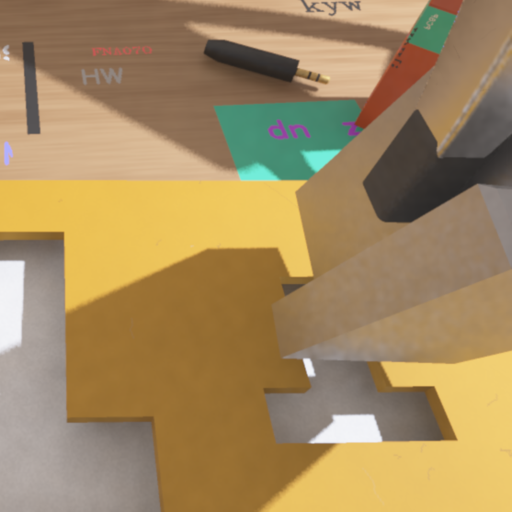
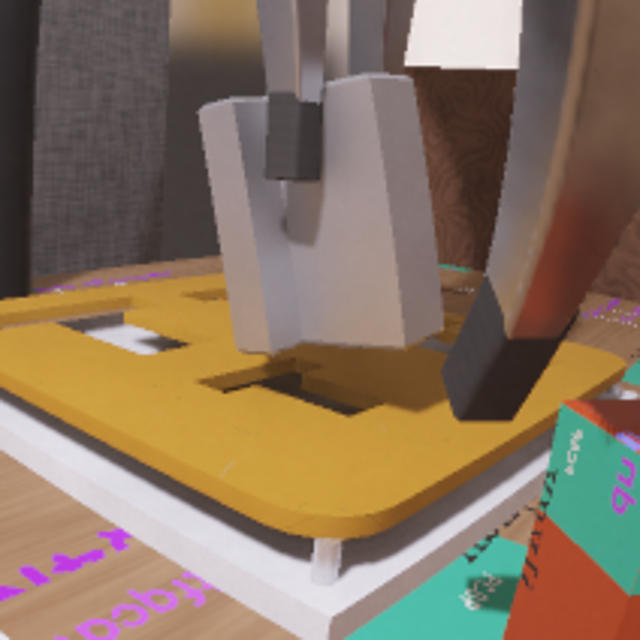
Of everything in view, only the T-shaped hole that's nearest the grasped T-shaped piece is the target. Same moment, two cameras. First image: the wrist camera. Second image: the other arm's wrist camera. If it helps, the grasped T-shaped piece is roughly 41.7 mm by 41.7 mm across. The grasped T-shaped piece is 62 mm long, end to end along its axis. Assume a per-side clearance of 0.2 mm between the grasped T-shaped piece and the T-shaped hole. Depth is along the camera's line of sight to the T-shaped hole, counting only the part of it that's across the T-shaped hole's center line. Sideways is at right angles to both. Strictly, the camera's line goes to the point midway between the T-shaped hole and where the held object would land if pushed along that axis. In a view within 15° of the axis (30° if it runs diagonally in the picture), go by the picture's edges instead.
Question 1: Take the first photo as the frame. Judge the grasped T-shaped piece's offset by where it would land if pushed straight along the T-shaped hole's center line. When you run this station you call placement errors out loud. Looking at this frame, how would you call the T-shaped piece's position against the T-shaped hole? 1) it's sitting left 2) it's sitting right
1

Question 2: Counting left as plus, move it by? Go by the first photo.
-10.9 mm

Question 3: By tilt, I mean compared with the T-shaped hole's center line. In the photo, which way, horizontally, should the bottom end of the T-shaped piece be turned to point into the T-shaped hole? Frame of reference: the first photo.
Right

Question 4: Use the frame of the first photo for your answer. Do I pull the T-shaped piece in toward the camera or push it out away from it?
Pull it in toward the camera, 7.5 mm.

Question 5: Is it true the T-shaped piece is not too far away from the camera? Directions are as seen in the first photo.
No

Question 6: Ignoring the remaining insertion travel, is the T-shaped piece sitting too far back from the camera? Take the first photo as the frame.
Yes.
